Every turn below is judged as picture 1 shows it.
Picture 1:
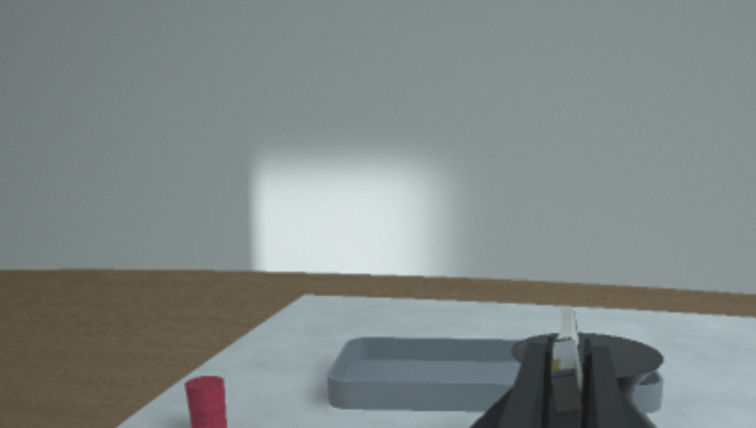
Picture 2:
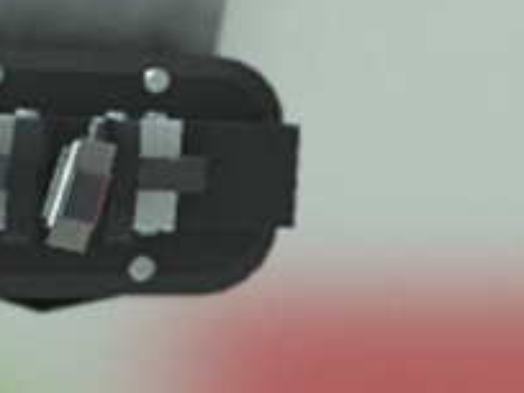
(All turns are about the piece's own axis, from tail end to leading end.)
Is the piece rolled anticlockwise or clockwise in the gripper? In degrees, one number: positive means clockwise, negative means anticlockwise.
-13
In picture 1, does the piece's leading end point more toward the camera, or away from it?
Away
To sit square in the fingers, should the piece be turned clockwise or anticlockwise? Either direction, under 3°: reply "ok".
Clockwise
